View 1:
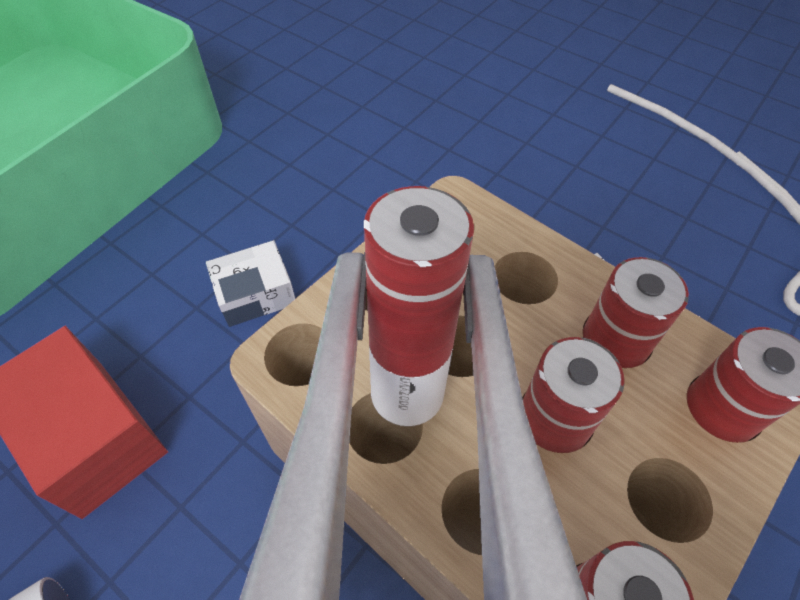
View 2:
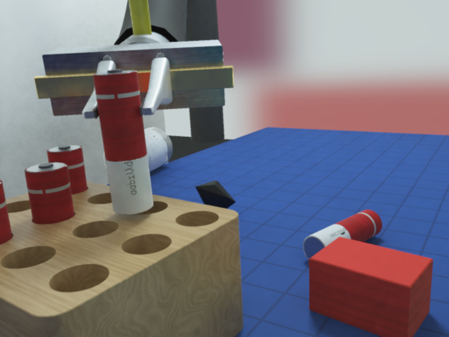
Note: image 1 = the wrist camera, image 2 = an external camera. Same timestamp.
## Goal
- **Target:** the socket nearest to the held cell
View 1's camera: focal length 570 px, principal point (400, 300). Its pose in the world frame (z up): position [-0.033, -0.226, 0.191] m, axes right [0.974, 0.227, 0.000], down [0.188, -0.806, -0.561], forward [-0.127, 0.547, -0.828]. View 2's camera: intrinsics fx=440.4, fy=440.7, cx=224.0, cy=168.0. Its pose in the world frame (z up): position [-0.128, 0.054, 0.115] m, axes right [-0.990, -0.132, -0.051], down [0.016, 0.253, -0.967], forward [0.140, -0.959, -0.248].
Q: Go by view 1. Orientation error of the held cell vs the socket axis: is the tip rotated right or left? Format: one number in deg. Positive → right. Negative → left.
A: -1.3
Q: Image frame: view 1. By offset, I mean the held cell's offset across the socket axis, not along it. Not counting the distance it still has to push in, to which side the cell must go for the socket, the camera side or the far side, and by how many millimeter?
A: To the camera side, 8.5 mm.
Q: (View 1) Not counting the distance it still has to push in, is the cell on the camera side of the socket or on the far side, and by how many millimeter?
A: On the far side, 8.5 mm.
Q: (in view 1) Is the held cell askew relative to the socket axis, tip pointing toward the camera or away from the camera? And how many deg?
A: toward, 2.1°
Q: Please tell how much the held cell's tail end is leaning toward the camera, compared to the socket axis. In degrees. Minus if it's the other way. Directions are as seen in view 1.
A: -2.1
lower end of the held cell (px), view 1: (407, 392)
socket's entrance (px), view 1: (384, 425)
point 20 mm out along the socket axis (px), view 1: (382, 396)
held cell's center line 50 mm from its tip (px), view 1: (414, 286)
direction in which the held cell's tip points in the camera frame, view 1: [-0.02, 0.59, 0.81]
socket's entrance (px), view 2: (147, 207)
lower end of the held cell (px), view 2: (133, 207)
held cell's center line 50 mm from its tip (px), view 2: (120, 113)
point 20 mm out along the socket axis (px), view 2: (144, 172)
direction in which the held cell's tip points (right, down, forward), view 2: [0.07, 0.96, 0.29]
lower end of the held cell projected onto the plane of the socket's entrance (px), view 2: (134, 213)
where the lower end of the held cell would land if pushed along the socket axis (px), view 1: (407, 397)
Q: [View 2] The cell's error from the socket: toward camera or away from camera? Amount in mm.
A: Toward camera, 7.8 mm.
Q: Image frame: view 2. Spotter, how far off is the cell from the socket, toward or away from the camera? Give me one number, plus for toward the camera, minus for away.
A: +7.8 mm
